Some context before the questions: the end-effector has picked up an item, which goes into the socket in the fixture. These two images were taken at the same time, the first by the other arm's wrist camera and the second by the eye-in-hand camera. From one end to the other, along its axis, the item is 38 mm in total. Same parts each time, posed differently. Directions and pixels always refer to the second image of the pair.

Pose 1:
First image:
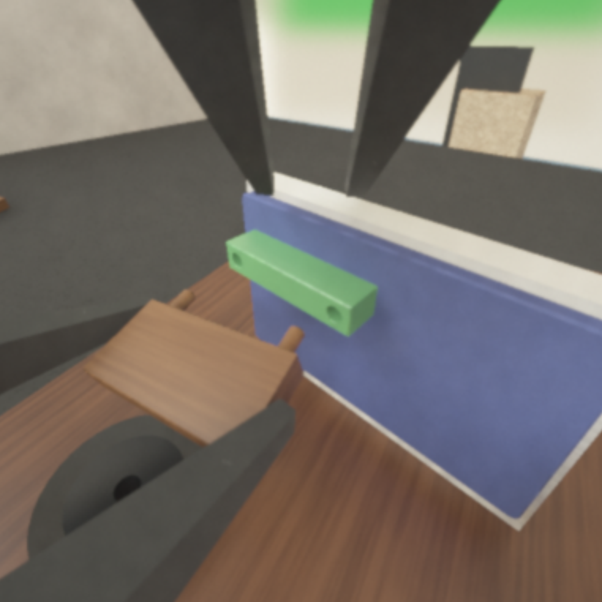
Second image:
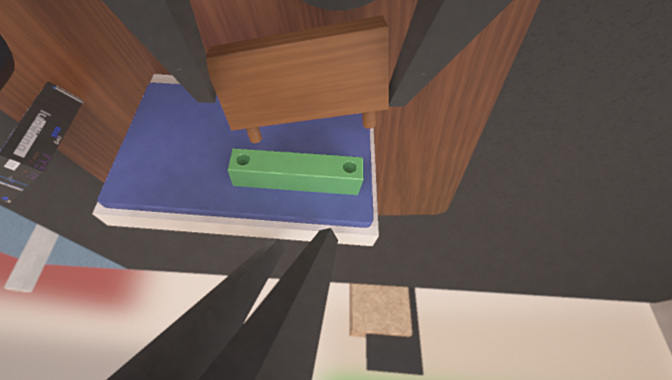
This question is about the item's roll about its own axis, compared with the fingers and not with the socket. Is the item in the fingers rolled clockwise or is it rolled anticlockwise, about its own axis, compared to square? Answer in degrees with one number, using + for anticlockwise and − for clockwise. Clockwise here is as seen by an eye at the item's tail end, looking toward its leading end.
-2

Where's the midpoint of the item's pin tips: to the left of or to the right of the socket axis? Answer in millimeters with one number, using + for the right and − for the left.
+5.9
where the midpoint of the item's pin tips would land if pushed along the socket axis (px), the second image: [310, 152]
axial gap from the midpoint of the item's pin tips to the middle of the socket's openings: 13.5 mm

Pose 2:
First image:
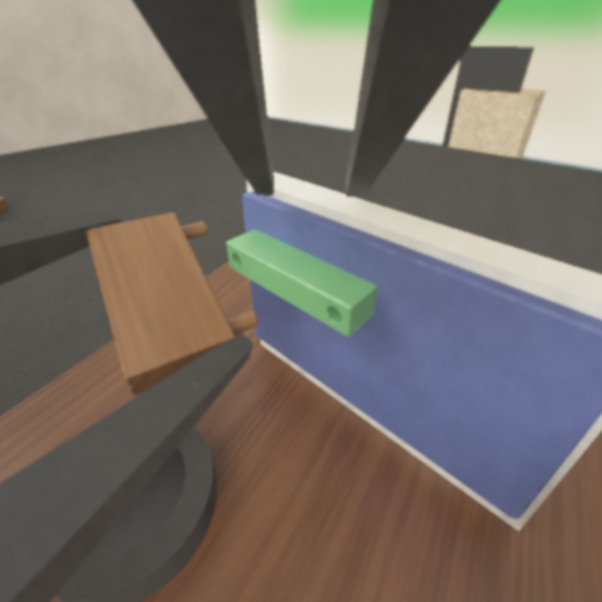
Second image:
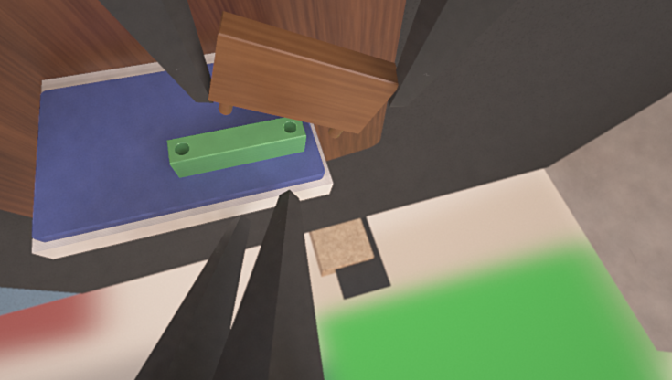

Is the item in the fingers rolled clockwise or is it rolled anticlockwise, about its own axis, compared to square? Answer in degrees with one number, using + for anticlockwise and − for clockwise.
+1

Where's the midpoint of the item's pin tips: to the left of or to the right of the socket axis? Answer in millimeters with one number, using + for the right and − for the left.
+18.5
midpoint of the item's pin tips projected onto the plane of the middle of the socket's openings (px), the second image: [281, 132]
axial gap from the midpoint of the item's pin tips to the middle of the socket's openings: 7.0 mm
